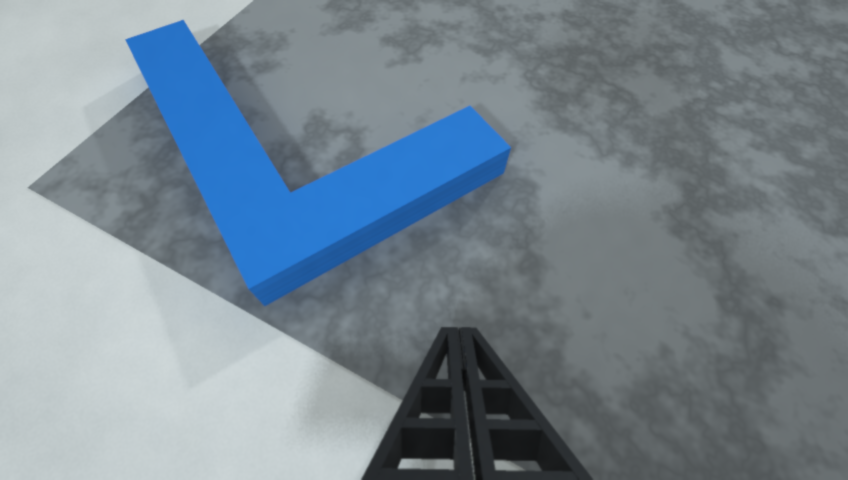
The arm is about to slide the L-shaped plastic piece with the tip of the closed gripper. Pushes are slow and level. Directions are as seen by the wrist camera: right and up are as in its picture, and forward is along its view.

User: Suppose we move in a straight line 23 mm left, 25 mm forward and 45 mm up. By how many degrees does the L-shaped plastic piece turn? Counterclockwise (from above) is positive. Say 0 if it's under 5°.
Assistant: 7
